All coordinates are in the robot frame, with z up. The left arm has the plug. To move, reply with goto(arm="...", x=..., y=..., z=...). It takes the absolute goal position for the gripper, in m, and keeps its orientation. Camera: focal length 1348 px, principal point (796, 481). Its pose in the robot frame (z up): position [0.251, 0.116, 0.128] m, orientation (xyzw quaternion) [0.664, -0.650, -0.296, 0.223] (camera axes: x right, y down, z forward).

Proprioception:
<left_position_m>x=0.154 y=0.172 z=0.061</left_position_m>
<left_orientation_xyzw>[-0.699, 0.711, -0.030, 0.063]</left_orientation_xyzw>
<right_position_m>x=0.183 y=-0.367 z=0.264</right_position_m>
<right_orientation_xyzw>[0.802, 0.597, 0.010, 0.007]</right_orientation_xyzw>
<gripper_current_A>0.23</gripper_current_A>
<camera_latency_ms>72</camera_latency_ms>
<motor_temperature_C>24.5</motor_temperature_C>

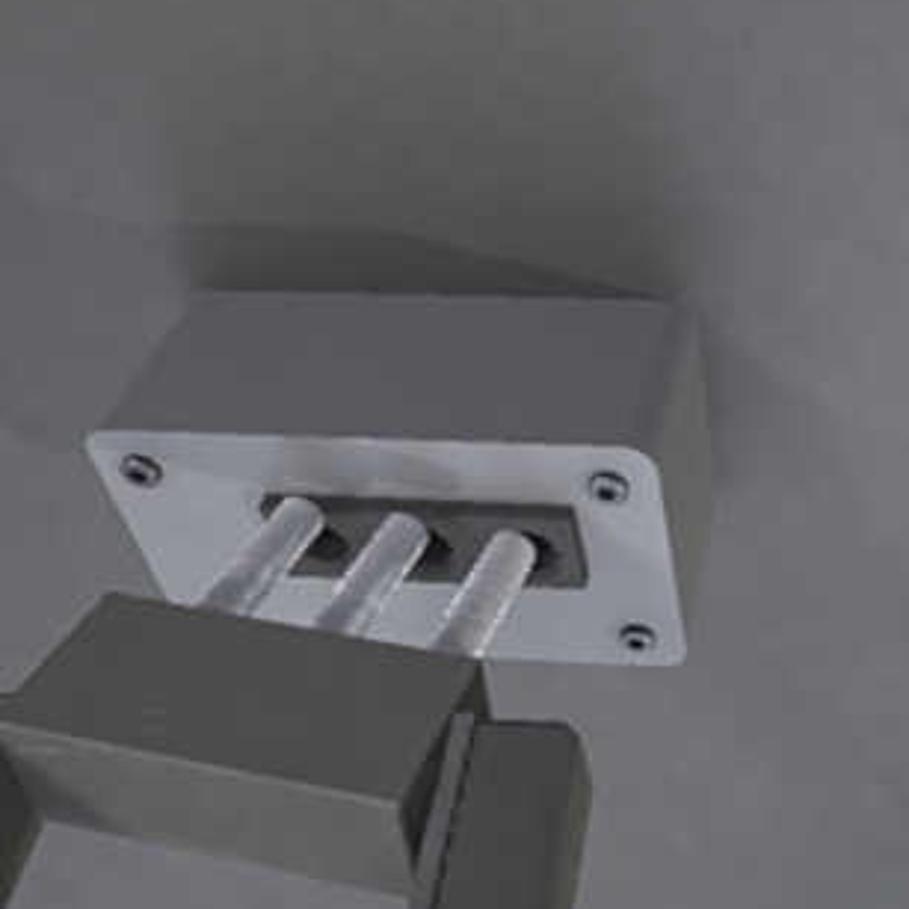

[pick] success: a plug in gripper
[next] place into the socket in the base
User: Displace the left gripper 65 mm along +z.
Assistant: goto(arm="left", x=0.154, y=0.172, z=0.126)
